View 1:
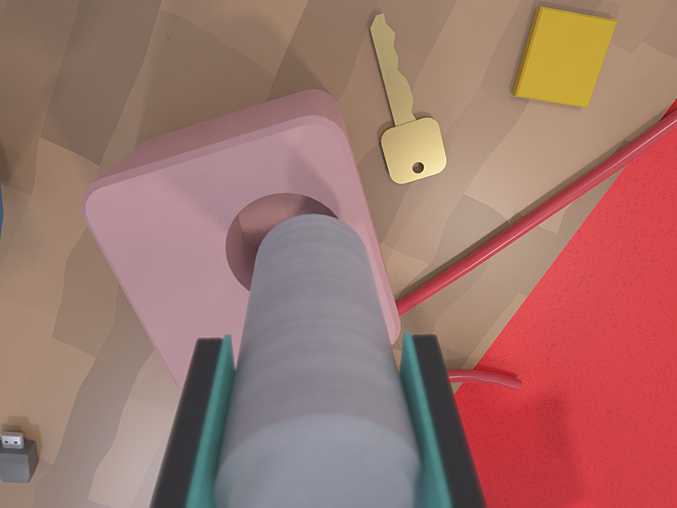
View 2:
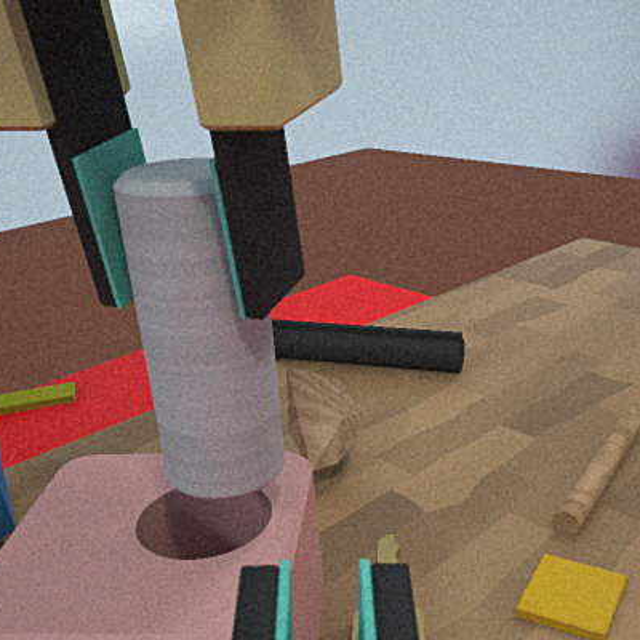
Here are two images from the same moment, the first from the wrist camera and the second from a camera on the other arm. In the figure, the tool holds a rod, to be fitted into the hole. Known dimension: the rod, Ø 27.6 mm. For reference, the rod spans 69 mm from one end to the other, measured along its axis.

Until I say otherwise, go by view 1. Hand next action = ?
Move the rod 6.6 mm to the left and 3.2 mm away from the viewer. Then slide it straight in.
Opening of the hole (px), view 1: (287, 251)
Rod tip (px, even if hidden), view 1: (312, 262)
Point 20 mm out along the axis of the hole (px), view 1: (283, 287)
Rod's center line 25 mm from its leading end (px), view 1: (314, 318)
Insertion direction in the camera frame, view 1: [-0.04, -0.42, 0.90]
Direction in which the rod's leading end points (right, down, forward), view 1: [-0.07, -0.42, 0.90]
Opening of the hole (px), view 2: (204, 517)
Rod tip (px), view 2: (227, 471)
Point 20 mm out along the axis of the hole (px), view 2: (191, 446)
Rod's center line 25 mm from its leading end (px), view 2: (214, 376)
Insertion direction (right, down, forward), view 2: [0.05, 0.87, 0.49]
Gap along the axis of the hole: 12.6 mm
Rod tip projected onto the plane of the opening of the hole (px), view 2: (234, 515)
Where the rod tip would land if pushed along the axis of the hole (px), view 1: (312, 241)

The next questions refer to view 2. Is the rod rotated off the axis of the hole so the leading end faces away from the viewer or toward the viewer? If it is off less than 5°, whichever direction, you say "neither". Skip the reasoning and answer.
neither
